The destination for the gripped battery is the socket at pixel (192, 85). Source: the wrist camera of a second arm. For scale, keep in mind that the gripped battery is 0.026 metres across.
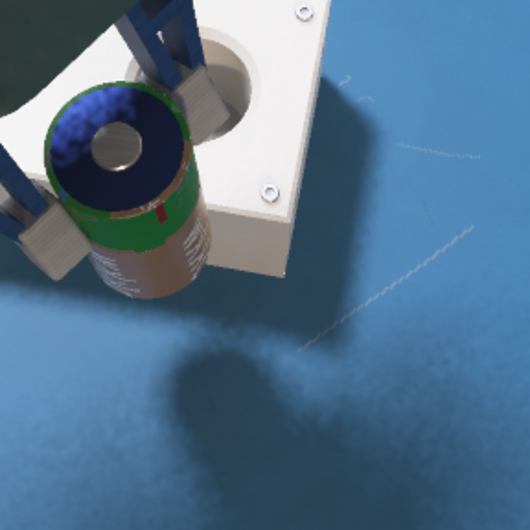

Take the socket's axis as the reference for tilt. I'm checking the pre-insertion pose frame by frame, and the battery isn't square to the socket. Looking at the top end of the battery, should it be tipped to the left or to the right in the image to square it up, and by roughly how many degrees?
To the right, about 3°

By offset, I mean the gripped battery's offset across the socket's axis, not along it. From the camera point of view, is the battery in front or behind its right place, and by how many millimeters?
In front, 37.3 mm

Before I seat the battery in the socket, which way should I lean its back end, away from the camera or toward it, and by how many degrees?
Away from the camera, by 2 degrees.

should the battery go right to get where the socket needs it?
yes

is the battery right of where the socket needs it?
no

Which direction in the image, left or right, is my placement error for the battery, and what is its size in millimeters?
Left, 12.7 mm
